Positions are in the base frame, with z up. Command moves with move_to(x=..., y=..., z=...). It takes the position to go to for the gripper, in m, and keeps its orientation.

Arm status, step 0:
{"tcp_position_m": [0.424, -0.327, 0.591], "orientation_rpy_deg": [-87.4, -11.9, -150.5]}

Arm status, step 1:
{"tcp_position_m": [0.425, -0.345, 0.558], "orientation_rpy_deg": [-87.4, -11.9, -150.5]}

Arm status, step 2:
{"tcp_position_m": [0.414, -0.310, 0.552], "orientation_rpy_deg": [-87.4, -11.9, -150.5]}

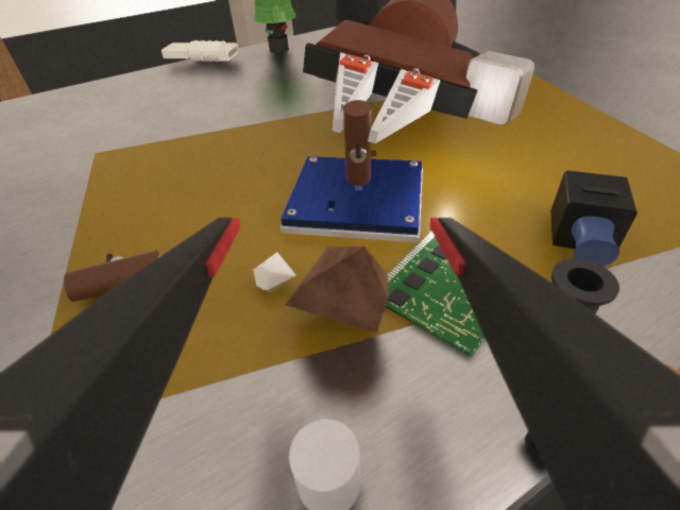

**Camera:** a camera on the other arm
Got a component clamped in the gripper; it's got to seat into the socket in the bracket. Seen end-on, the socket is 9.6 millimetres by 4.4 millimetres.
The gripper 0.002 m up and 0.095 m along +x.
move_to(x=0.509, y=-0.310, z=0.554)
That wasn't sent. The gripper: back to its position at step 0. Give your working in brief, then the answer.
Now at [0.414, -0.310, 0.552]
Move by [0.010, -0.017, 0.039]
x: 0.414 + 0.010 = 0.424
y: -0.310 - 0.017 = -0.327
z: 0.552 + 0.039 = 0.591
Answer: move_to(x=0.424, y=-0.327, z=0.591)
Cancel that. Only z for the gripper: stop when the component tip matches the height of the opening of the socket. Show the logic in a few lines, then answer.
Now at [0.414, -0.310, 0.552]
Move by [0.000, 0.000, -0.009]
x: 0.414 + 0.000 = 0.414
y: -0.310 + 0.000 = -0.310
z: 0.552 - 0.009 = 0.543
Answer: move_to(x=0.414, y=-0.310, z=0.543)
